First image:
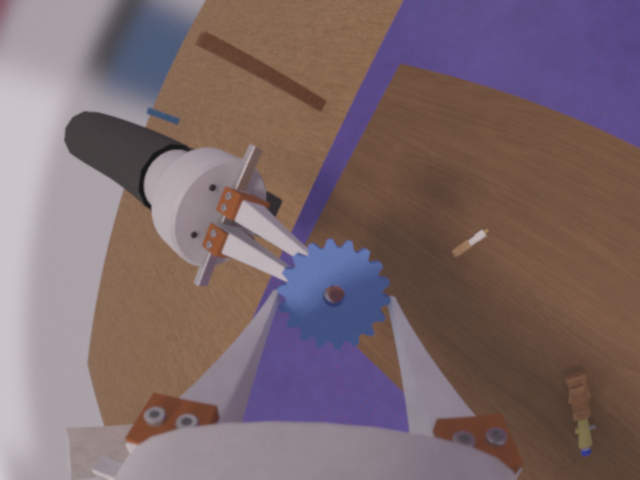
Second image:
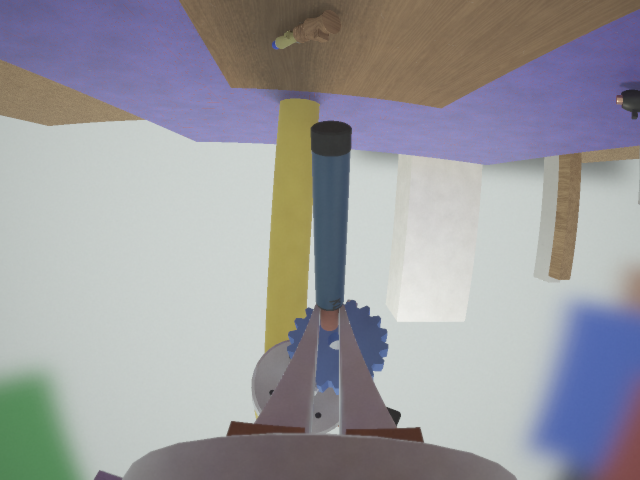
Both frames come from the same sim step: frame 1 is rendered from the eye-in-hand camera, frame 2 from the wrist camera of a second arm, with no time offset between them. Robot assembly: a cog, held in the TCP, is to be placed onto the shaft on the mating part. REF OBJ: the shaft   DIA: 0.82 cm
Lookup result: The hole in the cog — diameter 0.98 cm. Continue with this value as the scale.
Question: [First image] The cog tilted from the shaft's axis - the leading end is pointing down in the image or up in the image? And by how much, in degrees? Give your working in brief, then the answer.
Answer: Leading end at (334, 292)
10 mm back along its center line: (334, 296)
If it were straight, that would be at (329, 296)
The difference has a component of 0.2 px down in the image
At about 2.24 px/mm, that's 0.2 / 2.24 = 0.1 mm
Its rear end leans asin(0.1 / 10) = 1° that way, so its leading end points up in the image
So: 1° up
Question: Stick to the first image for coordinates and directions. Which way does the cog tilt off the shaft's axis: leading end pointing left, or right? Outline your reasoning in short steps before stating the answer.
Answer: Leading end at (334, 292)
10 mm back along its center line: (334, 296)
If it were straight, that would be at (329, 296)
The difference has a component of 4.1 px right
At about 2.25 px/mm, that's 4.1 / 2.25 = 1.8 mm
Its rear end leans asin(1.8 / 10) = 10° that way, so its leading end points left
So: left
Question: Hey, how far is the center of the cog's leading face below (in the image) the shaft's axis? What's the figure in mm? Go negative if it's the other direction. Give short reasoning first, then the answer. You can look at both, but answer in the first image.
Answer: Leading end at (334, 292), shaft at (335, 295)
Gap along the axis ≈ 11.3 mm
Pushed straight on, it lands at (338, 288)
Its miss has a component of 7.3 px up in the image
Scale that way ≈ 1.97 px/mm
Offset = 7.3 / 1.97 = 3.7 mm
So: -3.7
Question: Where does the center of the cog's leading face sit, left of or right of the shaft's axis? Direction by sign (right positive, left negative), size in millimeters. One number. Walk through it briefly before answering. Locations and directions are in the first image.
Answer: Leading end at (334, 292), shaft at (335, 295)
Gap along the axis ≈ 11.3 mm
Pushed straight on, it lands at (338, 288)
Its miss has a component of 3.1 px right
Scale that way ≈ 1.98 px/mm
Offset = 3.1 / 1.98 = 1.6 mm
So: 1.6
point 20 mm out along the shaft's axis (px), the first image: (327, 303)
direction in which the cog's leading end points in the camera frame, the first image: [0.04, -0.01, 1.00]
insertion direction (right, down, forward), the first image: [0.22, 0.00, 0.98]
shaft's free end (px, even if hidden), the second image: (329, 325)
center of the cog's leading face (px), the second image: (337, 340)
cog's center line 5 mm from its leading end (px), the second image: (337, 344)
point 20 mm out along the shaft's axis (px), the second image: (329, 349)
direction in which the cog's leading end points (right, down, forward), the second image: [-0.08, -0.70, -0.71]
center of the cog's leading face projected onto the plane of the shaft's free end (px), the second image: (338, 326)
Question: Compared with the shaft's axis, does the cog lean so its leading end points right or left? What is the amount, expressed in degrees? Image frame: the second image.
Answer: 4° left
